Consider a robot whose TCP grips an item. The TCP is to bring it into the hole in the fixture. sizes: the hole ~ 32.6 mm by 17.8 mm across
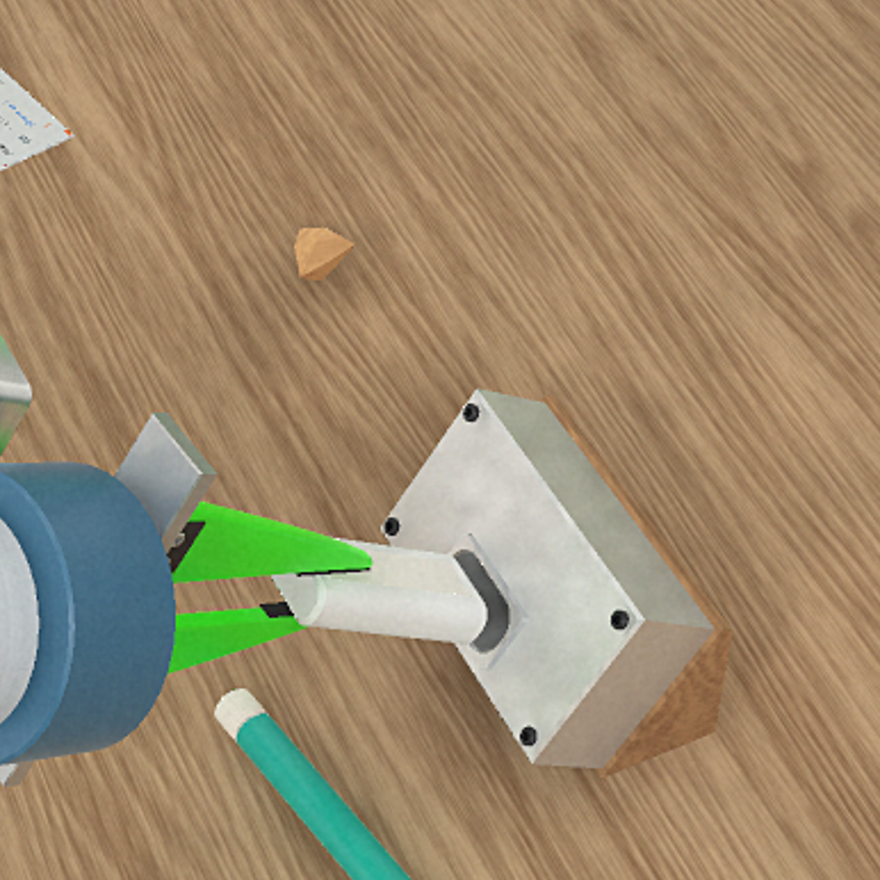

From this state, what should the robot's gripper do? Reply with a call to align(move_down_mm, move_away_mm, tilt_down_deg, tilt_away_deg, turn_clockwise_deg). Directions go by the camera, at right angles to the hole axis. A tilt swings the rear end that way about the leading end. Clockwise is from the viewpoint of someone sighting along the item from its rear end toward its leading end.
align(0.0, 0.0, 0, 0, 0)
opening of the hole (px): [473, 601]
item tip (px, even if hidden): [459, 599]
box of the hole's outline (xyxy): [440, 552, 507, 650]
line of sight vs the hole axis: 46.2 degrees
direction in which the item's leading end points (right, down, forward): [0.76, 0.11, 0.64]
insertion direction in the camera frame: [0.76, 0.11, 0.64]
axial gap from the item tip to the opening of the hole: 5.6 mm
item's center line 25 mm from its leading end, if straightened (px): [396, 591]
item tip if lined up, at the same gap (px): [459, 599]
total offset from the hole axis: 0.0 mm
